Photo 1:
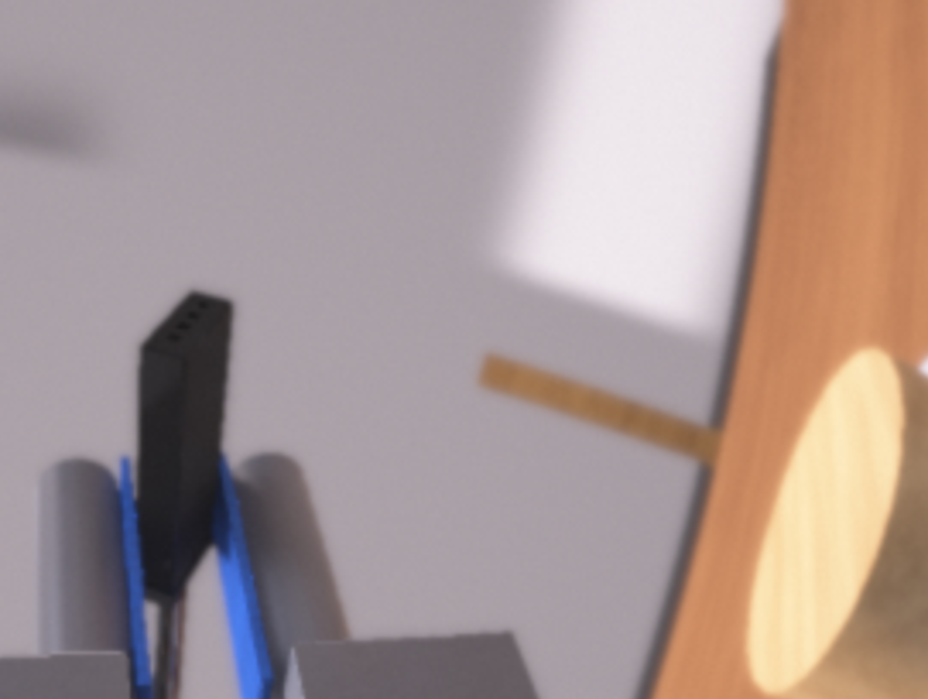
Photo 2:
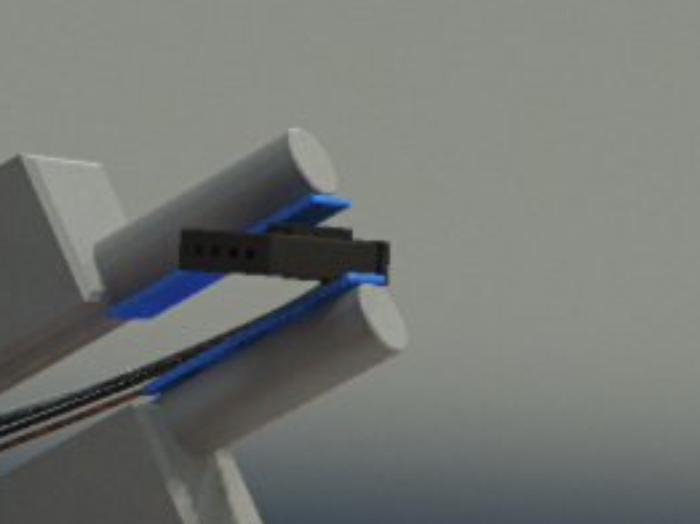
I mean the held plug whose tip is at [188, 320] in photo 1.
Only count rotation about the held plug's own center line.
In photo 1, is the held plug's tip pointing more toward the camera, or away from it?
toward
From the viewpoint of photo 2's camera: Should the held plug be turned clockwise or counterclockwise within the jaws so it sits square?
counterclockwise
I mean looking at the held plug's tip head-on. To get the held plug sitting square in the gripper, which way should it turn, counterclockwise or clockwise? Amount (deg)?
counterclockwise, 30 deg
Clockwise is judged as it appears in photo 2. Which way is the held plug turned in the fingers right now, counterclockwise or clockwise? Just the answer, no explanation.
clockwise
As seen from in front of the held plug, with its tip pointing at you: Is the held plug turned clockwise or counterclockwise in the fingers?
clockwise
